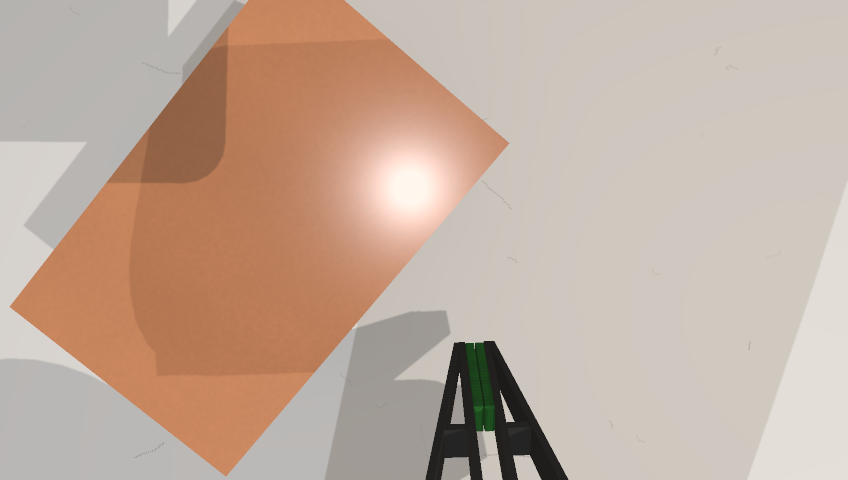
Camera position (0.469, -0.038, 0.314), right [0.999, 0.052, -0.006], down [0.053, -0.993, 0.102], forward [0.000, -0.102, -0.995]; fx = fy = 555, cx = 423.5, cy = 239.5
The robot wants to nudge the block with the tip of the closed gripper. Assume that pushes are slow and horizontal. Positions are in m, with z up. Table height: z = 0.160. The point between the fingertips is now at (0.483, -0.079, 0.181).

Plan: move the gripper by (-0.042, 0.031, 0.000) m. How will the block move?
It slides along with almost no turn.
